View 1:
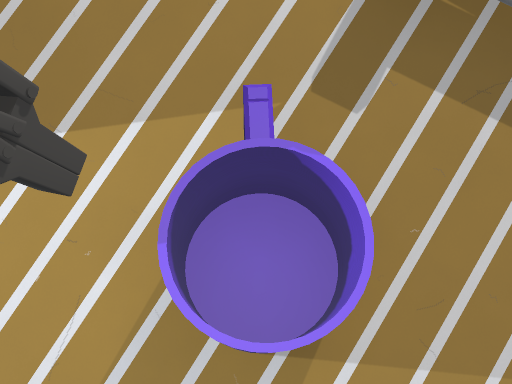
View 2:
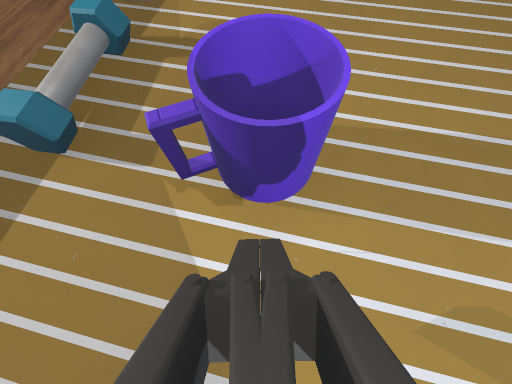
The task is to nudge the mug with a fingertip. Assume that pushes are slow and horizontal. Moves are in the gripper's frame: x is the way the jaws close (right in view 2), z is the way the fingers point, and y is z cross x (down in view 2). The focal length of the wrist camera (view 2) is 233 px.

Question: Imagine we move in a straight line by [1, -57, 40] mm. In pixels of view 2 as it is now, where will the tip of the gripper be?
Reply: [259, 140]

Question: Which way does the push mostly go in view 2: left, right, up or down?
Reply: up

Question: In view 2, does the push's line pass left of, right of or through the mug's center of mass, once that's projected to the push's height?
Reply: Through it

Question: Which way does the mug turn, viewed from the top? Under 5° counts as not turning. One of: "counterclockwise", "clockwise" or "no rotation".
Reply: no rotation
